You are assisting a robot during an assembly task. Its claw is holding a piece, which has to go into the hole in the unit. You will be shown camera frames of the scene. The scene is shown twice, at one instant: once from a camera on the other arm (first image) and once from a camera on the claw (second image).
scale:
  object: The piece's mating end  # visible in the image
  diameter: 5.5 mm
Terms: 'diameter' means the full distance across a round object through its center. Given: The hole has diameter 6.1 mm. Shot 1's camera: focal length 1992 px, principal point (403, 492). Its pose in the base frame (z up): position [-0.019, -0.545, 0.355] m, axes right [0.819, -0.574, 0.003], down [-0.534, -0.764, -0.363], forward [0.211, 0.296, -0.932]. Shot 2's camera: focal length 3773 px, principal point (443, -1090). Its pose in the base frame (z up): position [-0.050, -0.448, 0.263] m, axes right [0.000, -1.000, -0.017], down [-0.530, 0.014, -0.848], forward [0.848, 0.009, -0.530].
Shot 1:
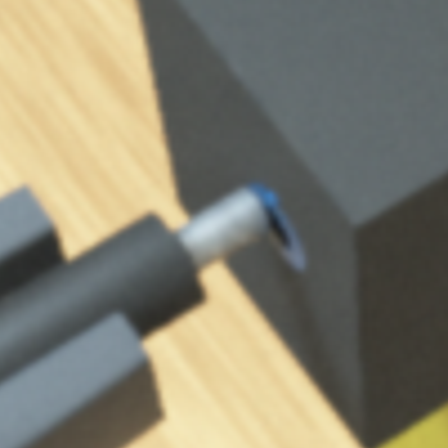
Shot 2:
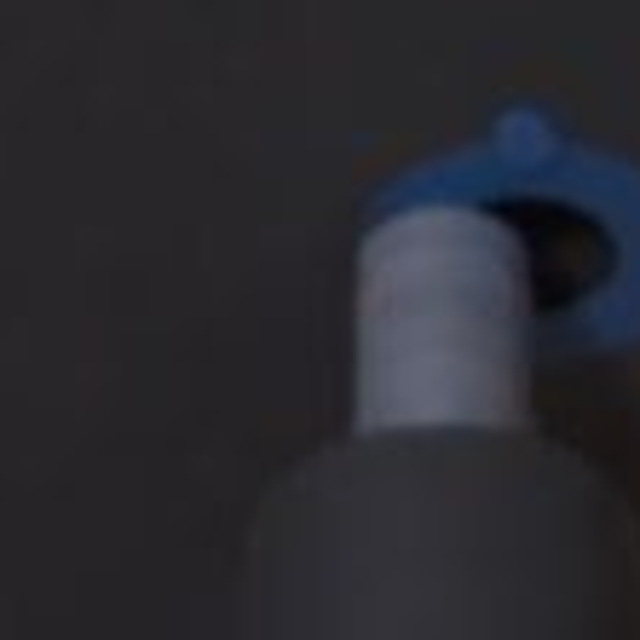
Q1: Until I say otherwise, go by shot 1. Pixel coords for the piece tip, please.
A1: (262, 206)
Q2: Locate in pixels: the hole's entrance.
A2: (277, 226)
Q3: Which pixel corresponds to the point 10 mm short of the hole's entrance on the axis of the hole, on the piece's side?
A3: (201, 273)
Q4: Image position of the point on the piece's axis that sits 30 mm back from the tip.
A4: (29, 346)
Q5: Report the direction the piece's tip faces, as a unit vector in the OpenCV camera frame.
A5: [0.82, -0.53, 0.21]
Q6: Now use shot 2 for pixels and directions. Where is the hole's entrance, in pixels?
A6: (526, 255)
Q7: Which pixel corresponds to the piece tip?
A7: (443, 244)
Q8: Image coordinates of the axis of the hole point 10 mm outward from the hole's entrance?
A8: (532, 527)
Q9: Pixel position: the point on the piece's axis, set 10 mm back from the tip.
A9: (443, 516)
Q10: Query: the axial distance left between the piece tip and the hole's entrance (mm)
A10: 0 mm
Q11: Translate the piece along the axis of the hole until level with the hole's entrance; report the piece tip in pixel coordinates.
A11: (443, 240)
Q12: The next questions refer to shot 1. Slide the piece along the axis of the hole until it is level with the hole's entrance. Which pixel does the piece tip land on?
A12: (263, 205)
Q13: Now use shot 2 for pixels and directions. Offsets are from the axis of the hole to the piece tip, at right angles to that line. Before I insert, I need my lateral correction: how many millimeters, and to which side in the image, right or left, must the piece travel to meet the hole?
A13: 3 mm, right
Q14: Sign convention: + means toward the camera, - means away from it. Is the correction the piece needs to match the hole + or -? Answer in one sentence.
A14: The correction is -.
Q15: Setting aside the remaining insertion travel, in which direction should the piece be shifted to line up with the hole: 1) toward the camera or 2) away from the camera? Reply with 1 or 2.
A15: 2
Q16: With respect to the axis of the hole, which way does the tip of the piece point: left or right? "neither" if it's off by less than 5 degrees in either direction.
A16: neither
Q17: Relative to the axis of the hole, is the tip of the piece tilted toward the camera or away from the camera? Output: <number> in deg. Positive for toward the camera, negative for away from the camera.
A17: 0.0
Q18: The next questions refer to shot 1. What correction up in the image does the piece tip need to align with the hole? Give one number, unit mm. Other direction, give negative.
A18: -3
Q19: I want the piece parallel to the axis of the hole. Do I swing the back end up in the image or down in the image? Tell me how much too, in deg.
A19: 0.0 degrees
